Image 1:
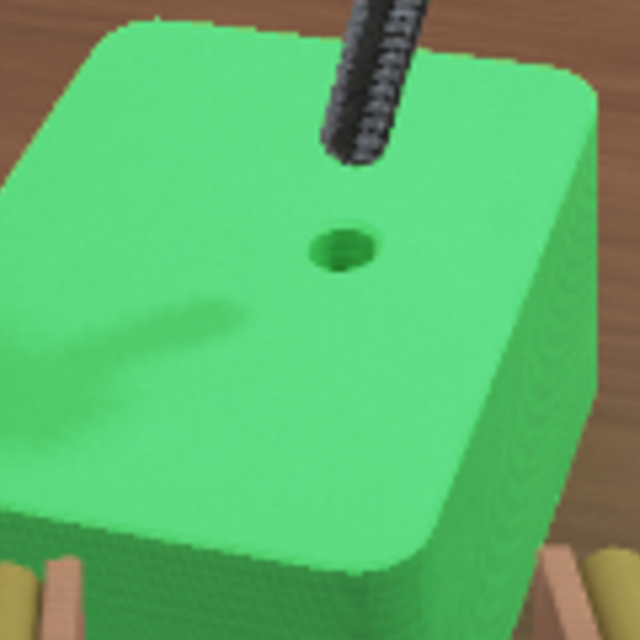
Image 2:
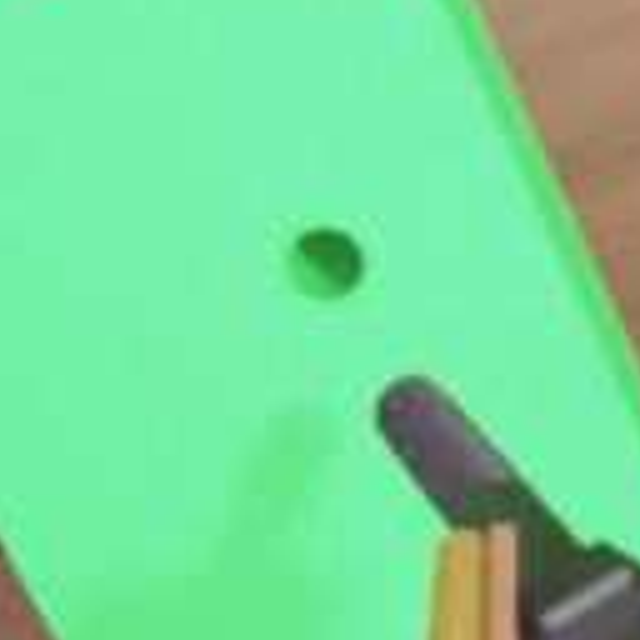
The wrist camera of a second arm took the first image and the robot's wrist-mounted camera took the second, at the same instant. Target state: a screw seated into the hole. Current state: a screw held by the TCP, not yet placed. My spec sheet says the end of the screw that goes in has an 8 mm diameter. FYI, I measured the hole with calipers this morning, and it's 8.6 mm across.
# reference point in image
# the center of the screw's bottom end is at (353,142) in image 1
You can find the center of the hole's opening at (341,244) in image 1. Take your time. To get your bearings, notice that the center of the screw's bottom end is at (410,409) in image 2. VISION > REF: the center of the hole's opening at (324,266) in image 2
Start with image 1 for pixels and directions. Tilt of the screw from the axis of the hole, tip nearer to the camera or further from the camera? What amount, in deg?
Further, 13°

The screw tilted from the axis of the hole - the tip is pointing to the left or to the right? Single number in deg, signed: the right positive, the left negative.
-13

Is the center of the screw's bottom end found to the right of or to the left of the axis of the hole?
Right

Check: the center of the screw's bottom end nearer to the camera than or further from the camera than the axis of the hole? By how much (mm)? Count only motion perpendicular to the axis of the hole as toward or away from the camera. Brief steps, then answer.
Image 1: tip at (353,142), hole at (341,244)
Image 2: tip at (410,409), hole at (324,266)
Let g be the gap along the axis, d the offset away from image 1's camera, and s the offset to the right in image 1
s ≈ 2.2 mm
In image 1 it looks 11.4 mm out along the axis: 0.78 g + 0.62 d = 11.4
In image 2 it looks 12.8 mm across the axis (right is positive): -0.91 d + 0.42 s = 12.8
Solving: g = 25.0 mm, d = -13.1 mm
Answer: Nearer, 13.1 mm
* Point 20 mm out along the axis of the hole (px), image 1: (331,111)
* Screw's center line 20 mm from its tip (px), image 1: (386,19)
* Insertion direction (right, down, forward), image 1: [0.04, 0.82, 0.57]
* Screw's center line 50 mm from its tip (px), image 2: (592,632)
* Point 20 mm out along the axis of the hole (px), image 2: (303,320)
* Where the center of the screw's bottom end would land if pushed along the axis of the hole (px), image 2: (422,333)
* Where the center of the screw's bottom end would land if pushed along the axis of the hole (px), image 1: (365,311)
